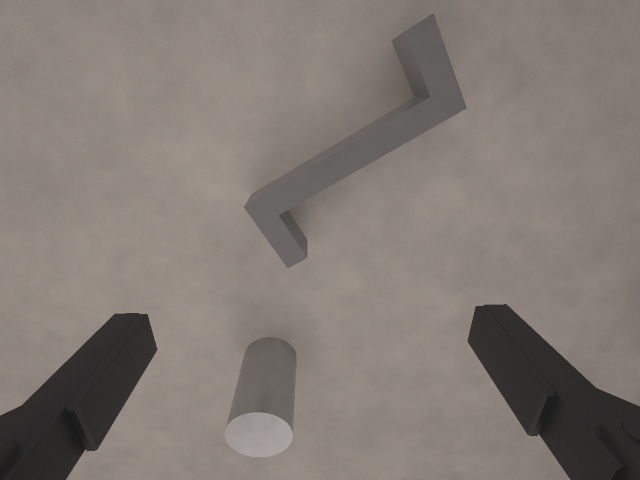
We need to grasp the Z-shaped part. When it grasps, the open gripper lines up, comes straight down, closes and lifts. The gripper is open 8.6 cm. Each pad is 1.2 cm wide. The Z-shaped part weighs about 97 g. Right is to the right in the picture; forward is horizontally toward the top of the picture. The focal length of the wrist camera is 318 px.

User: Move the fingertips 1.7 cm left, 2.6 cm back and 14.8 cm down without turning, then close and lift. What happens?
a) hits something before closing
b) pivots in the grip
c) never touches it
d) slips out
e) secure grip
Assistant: e

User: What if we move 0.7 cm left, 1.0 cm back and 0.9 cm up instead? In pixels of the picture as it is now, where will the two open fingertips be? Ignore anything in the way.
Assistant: [120, 386] and [452, 376]

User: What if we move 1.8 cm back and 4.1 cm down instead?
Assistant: [208, 299] and [416, 294]

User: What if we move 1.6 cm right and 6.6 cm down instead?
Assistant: [253, 233] and [438, 230]

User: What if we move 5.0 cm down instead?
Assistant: [207, 250] and [415, 246]

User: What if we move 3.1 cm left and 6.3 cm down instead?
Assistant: [147, 238] and [339, 234]

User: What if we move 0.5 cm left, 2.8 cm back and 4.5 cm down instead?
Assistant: [201, 314] and [399, 309]

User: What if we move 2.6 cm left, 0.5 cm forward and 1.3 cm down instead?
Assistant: [81, 291] and [370, 285]
